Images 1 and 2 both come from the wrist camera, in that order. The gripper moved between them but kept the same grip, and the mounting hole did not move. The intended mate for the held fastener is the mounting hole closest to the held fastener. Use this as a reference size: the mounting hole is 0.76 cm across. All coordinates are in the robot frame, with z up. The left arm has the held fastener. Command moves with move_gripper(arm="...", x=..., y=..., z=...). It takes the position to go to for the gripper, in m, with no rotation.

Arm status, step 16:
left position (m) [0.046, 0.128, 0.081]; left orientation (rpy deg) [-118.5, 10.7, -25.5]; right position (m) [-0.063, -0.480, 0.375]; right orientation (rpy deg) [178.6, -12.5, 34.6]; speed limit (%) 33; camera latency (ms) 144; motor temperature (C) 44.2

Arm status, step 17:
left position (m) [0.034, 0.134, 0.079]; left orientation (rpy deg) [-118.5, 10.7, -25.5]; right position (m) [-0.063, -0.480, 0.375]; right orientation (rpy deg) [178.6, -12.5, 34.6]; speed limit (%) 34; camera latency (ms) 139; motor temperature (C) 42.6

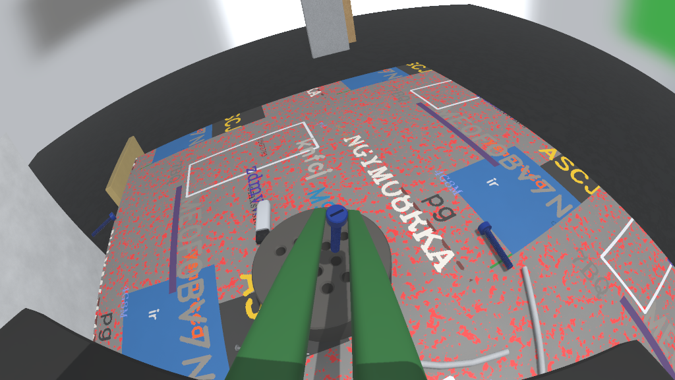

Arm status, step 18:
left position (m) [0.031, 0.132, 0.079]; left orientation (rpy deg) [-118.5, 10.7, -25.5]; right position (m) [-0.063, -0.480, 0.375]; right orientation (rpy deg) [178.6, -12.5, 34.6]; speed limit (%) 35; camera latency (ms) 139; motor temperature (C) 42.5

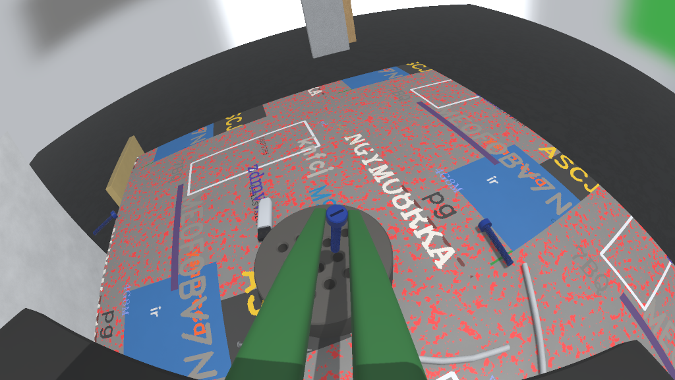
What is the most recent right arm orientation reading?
[178.6, -12.5, 34.6]
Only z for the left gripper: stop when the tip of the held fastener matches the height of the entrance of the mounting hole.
move_gripper(arm="left", x=0.031, y=0.132, z=0.068)
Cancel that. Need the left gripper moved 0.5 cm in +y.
move_gripper(arm="left", x=0.031, y=0.137, z=0.079)
